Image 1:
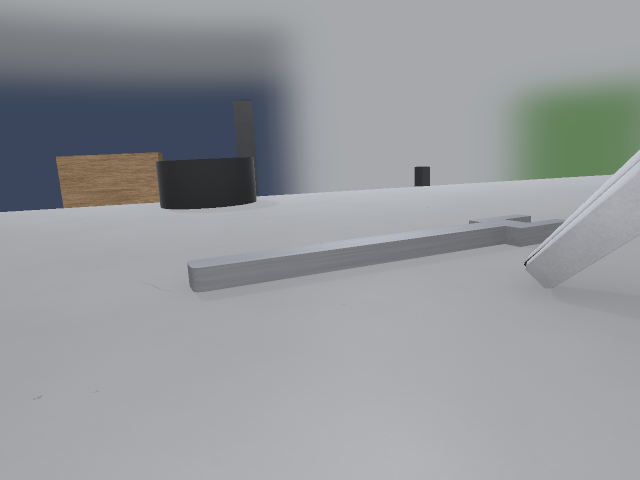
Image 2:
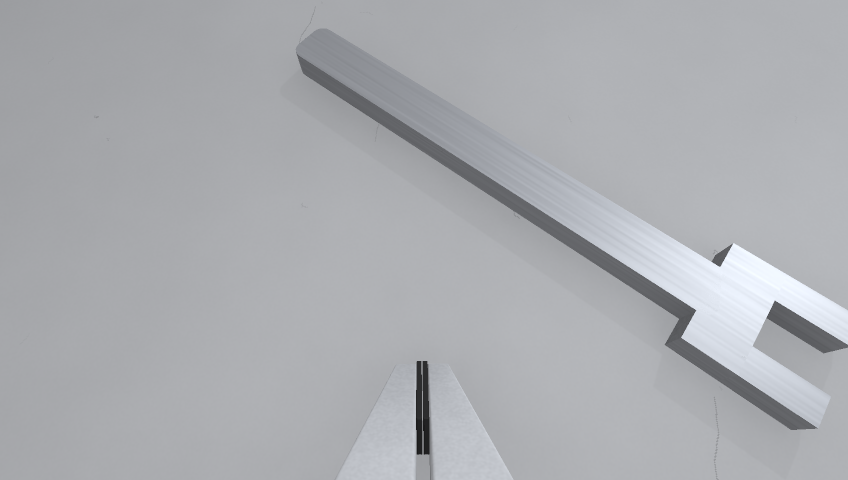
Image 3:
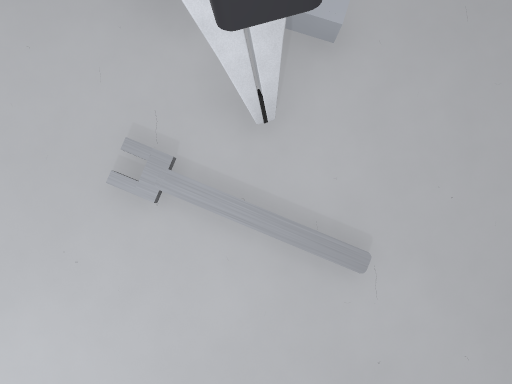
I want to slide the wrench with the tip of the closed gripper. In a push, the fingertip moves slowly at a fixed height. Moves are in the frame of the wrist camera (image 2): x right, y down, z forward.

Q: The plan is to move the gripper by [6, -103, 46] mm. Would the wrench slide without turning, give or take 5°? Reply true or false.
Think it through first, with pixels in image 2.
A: The push goes from [422, 377] to [441, 40].
In image 2, it goes mostly up.
The center of mass is at [550, 199].
The push's line passes left of the center of mass.
Pushing up, left of the center of mass, turns it clockwise.
Answer: false

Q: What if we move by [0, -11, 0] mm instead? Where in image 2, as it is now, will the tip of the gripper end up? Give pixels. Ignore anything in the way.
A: [422, 334]

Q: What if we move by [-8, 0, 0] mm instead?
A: [391, 377]

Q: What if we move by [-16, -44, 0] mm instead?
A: [356, 198]
